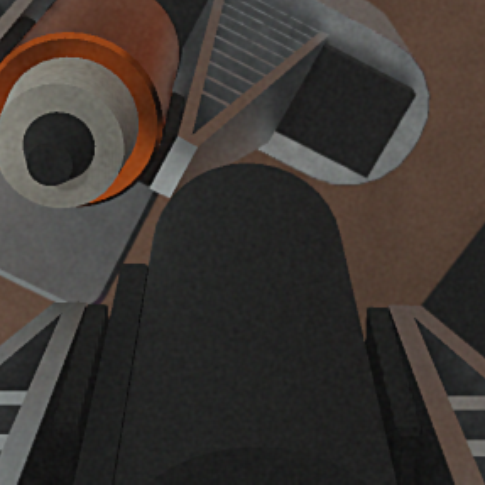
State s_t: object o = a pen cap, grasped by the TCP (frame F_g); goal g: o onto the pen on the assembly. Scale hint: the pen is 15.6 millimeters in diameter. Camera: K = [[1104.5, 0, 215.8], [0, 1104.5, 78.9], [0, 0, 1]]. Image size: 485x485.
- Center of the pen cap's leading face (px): (246,250)
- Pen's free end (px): (49,164)
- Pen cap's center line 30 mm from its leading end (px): (251,418)
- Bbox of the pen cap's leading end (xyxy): [152, 162, 340, 334]
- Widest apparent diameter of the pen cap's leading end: 189 px
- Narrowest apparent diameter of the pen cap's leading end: 172 px
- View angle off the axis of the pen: 21°
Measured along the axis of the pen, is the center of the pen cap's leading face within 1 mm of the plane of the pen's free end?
Yes
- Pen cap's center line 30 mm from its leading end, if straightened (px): (249,406)
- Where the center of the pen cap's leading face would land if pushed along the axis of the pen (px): (246,247)
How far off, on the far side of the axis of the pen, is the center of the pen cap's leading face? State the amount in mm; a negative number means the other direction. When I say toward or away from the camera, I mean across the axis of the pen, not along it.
4
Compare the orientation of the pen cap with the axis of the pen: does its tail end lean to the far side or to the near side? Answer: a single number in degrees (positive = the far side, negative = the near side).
2
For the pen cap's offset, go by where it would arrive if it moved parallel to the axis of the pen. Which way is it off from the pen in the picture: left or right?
Right
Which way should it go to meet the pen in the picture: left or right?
Left
